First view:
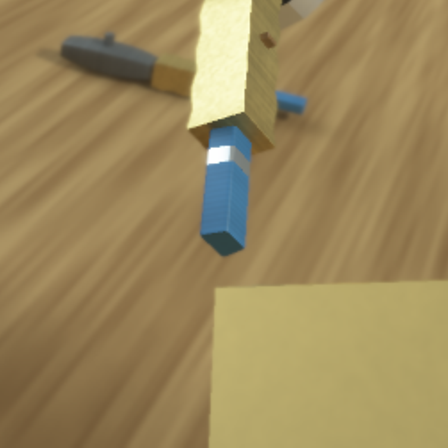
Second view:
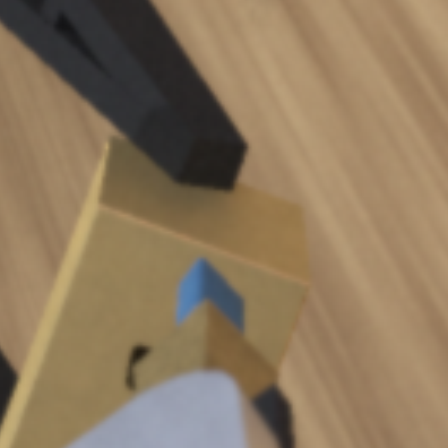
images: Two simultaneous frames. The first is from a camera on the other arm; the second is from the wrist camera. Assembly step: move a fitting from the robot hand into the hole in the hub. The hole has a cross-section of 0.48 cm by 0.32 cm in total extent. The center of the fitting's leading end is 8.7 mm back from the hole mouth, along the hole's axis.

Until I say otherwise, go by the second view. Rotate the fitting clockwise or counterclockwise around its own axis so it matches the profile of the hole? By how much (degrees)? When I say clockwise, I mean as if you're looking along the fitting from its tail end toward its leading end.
26 degrees counterclockwise
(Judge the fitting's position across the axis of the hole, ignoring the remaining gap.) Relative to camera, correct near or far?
Far
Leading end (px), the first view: [223, 243]
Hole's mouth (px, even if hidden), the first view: [340, 331]
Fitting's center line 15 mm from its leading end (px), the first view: [234, 108]
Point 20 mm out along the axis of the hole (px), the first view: [330, 135]
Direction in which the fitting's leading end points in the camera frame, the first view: [-0.01, 0.70, -0.71]
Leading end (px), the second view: [209, 291]
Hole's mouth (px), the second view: [158, 375]
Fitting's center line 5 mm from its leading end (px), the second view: [208, 324]
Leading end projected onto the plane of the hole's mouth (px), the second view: [210, 243]
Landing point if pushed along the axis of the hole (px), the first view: [220, 336]
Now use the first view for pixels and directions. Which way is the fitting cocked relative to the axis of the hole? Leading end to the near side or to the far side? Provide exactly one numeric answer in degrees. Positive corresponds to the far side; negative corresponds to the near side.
0
